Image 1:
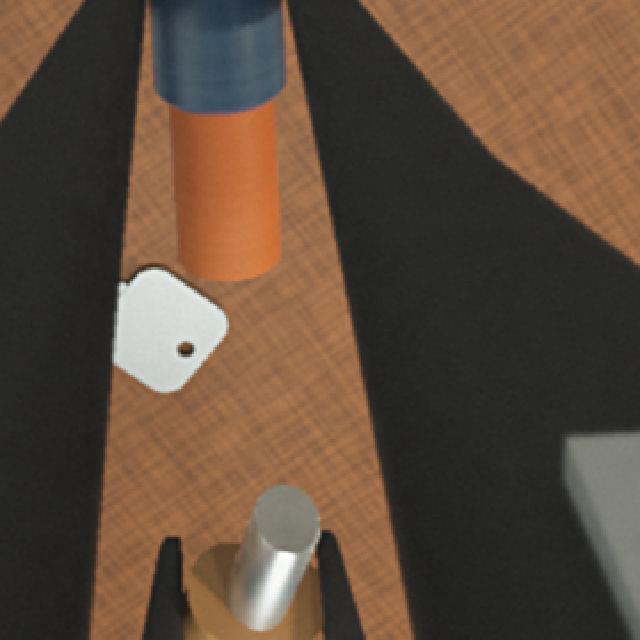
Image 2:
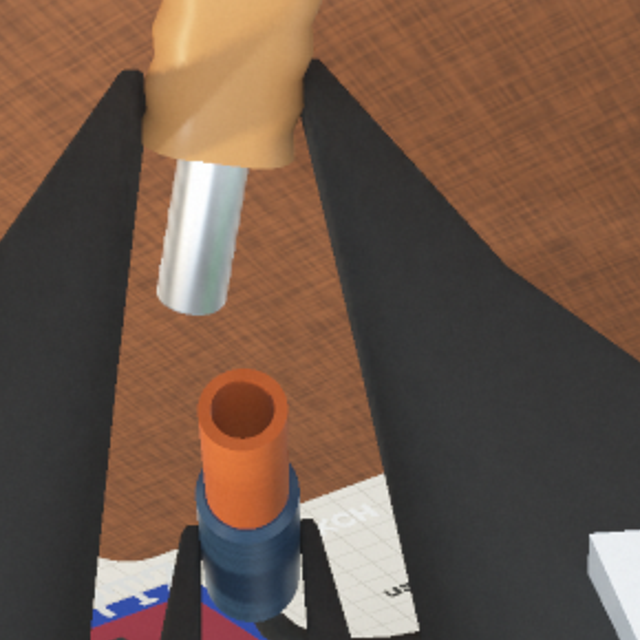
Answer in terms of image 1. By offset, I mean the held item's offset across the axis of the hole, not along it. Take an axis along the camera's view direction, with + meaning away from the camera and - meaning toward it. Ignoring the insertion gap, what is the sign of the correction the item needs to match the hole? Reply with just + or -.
+
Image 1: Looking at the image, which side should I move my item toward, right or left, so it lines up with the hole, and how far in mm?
Left, 5.1 mm
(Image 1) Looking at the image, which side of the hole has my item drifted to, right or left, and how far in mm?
Right, 5.1 mm
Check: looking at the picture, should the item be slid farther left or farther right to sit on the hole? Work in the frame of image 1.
Farther left
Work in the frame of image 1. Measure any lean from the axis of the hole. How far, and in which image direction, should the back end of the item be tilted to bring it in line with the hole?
12.3° to the right
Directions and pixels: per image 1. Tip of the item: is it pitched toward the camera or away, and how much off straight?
Toward, 23.4°
